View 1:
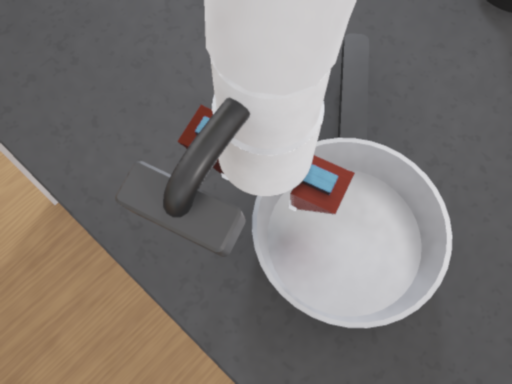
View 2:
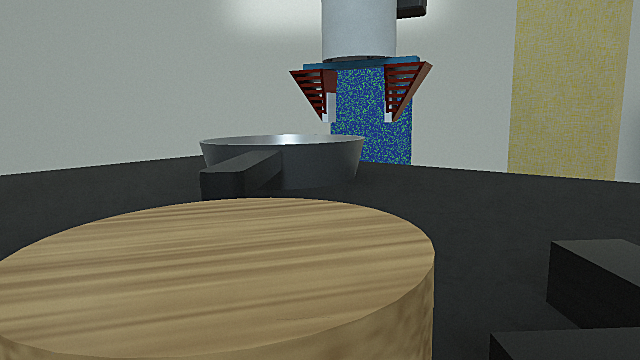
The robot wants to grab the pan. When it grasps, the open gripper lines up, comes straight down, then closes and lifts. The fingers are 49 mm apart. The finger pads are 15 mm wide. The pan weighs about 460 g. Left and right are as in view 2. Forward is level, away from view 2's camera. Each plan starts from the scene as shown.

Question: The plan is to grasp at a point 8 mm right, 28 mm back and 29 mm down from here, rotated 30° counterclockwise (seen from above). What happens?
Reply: A finger hits the pan on the way in.

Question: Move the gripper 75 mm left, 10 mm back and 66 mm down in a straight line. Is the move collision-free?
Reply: No.

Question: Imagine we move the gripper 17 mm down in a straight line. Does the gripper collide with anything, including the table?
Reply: No.
